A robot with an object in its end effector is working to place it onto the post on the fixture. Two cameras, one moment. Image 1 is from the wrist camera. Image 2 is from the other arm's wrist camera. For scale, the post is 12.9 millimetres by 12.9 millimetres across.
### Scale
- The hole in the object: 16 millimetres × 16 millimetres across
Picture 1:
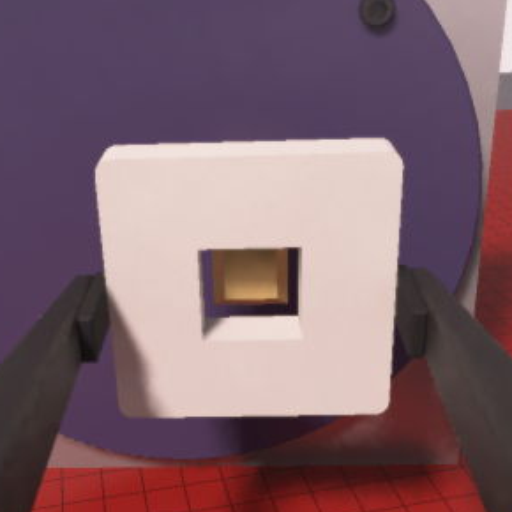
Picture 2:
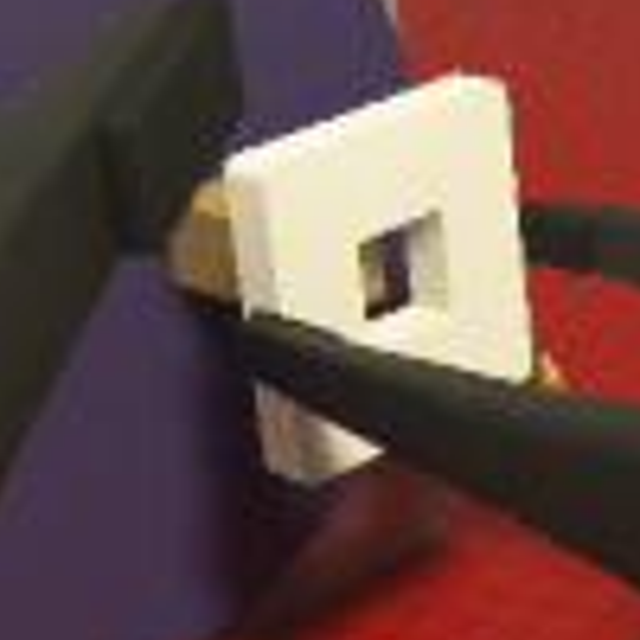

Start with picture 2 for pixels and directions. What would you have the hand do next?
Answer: It's lined up and straight, so slide it straight on.

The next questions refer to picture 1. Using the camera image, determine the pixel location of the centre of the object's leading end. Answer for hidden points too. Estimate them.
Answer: (250, 274)

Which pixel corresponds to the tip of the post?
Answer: (250, 275)

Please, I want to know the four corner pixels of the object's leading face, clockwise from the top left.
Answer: (102, 145), (394, 137), (380, 387), (126, 391)

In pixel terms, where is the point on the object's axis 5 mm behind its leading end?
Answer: (250, 287)

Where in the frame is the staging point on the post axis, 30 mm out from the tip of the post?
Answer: (251, 368)

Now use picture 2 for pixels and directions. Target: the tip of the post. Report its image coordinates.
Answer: (358, 273)

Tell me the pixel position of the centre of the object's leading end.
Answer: (365, 269)

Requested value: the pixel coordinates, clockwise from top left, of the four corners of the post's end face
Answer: (331, 253), (377, 234), (384, 293), (338, 313)

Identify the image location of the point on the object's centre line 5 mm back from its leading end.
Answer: (390, 275)

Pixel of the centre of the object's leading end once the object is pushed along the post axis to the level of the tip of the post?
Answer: (357, 266)

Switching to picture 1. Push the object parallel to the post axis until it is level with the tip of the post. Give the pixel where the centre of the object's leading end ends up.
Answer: (250, 269)

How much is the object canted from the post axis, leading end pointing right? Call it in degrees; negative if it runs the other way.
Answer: 0
